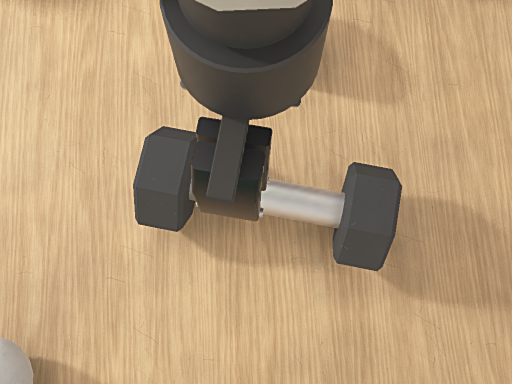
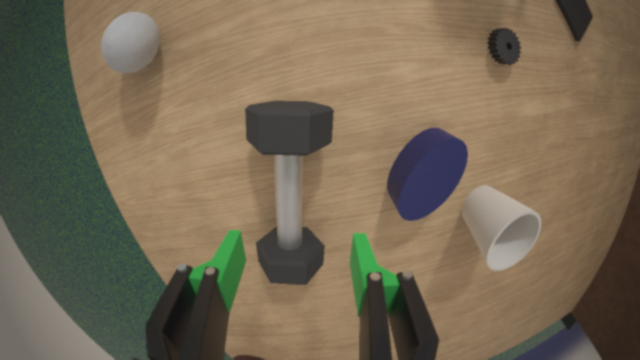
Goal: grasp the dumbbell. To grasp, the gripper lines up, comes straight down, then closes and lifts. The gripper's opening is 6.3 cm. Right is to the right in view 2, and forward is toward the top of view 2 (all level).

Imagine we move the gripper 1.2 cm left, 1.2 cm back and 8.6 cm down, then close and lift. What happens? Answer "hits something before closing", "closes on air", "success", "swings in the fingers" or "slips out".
success
